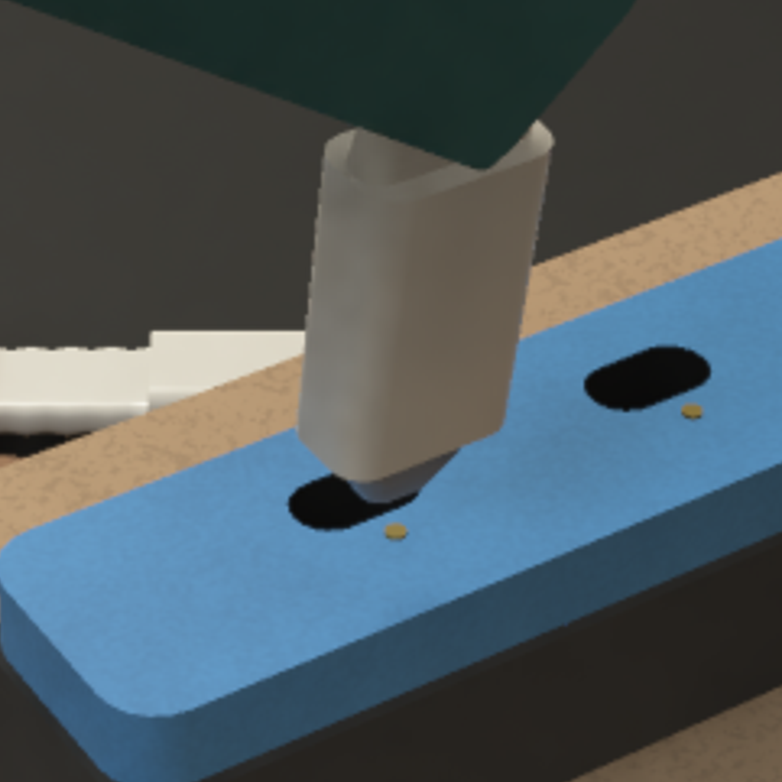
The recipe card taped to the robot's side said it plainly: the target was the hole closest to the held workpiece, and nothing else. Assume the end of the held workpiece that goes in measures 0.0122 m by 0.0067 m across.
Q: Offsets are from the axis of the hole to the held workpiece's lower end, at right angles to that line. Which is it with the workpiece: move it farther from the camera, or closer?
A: Move it farther from the camera, 11 mm.

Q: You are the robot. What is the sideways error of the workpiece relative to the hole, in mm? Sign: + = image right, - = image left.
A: +3 mm

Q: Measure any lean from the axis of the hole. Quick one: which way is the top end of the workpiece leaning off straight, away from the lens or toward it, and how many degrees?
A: Toward the lens, 2°

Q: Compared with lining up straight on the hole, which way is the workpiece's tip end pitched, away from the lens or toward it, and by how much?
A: Away from the lens, 2°

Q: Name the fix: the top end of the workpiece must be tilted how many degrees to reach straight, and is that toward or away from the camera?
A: 2 degrees away from the camera

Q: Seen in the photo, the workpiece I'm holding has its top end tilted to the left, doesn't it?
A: No
